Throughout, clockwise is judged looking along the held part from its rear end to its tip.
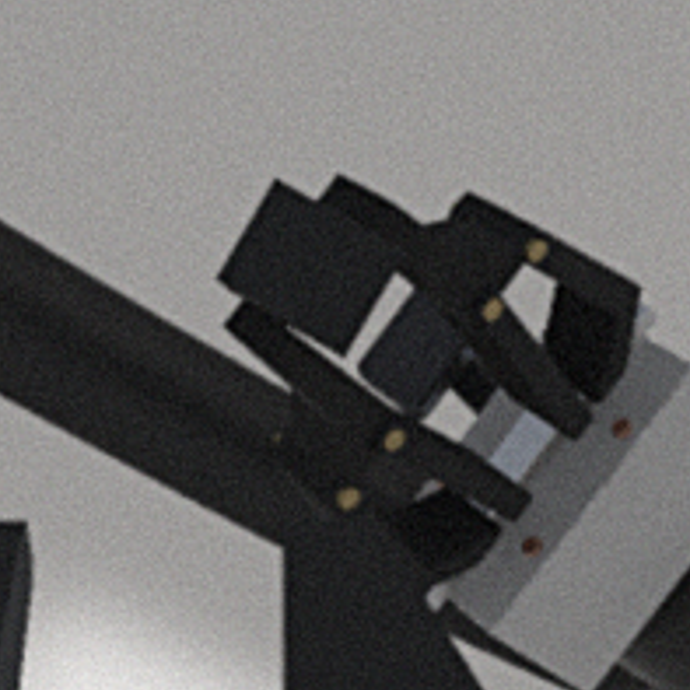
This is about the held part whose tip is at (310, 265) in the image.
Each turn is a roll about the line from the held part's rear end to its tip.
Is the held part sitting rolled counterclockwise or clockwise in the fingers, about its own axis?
clockwise
